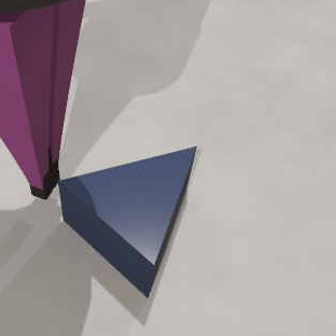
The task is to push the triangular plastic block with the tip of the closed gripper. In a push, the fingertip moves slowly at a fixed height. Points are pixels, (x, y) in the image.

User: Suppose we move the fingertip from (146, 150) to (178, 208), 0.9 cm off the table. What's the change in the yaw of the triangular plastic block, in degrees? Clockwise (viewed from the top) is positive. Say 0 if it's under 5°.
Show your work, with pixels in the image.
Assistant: In the image, it goes mostly down.
The center of mass is at (135, 213). Projected to the push's height, it's at (134, 221).
The push's line passes right of the center of mass.
Pushing down, right of the center of mass, turns it clockwise.
Answer: 39
